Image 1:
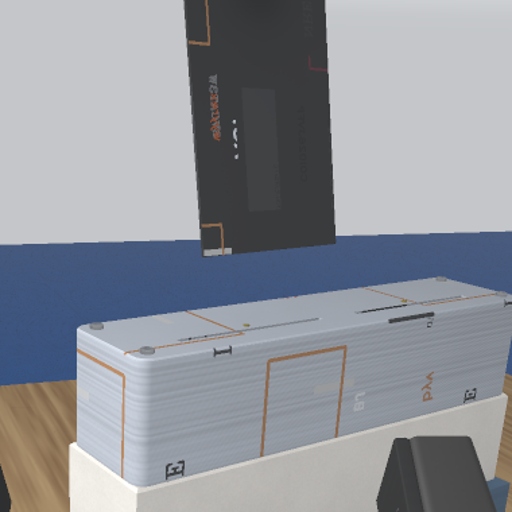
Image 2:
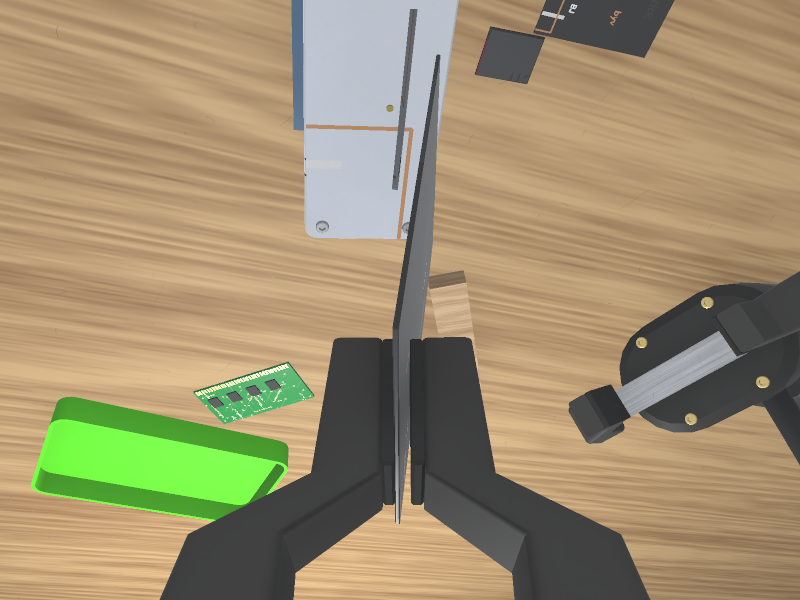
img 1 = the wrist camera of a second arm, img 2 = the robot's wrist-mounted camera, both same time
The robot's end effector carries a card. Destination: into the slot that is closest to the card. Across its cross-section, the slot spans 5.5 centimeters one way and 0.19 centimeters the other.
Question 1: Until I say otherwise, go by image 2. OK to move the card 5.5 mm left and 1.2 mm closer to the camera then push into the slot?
Not yet. Swing the card's back end 11° right and 3° farther from the camera, pivoting on its leading end. Roll it 5° clockwise, as seen from its back end. Then make that move, and slide it straight in.
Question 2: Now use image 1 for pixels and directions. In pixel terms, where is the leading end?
(273, 250)
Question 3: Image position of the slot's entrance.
(254, 328)
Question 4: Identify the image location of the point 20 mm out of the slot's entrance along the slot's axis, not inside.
(258, 263)
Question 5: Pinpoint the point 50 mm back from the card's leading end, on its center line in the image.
(262, 68)
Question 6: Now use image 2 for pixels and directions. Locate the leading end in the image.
(434, 157)
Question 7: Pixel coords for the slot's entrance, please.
(403, 108)
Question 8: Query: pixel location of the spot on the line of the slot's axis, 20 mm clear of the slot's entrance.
(410, 148)
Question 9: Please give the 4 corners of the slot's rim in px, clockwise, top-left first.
(409, 10), (417, 11), (398, 188), (391, 188)
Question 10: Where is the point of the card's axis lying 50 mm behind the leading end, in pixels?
(416, 292)
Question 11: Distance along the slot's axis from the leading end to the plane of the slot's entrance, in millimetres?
24.8 mm
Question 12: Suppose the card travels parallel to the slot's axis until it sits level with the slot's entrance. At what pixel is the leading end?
(423, 107)
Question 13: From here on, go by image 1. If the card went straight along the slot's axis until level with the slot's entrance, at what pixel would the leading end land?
(267, 333)
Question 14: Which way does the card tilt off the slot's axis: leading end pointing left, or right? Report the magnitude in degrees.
Right, 7°
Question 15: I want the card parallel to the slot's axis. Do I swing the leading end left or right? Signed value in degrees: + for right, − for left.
-7
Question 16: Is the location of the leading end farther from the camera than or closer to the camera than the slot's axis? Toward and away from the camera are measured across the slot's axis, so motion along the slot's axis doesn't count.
Closer
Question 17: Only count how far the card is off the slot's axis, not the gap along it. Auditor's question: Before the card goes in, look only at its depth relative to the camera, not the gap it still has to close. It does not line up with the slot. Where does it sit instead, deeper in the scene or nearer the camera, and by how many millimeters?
Nearer the camera, 3.9 mm
